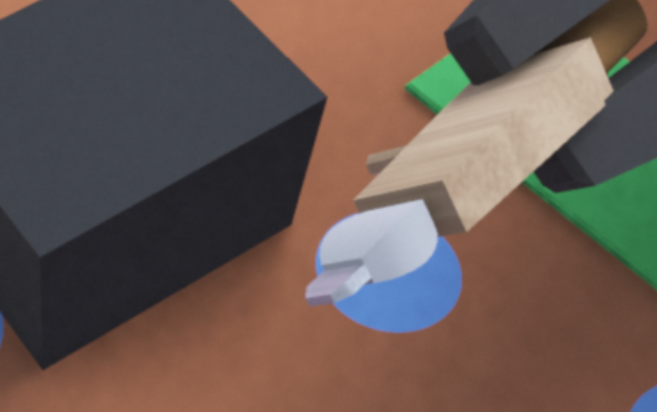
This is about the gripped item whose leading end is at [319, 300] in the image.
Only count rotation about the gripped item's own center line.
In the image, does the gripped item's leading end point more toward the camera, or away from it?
toward
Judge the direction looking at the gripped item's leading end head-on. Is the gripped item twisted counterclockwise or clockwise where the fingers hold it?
clockwise
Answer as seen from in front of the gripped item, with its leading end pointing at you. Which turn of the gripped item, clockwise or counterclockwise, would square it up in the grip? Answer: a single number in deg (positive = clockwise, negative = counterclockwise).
-12
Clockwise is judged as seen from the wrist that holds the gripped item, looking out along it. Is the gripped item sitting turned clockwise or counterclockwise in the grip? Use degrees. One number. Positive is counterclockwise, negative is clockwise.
12
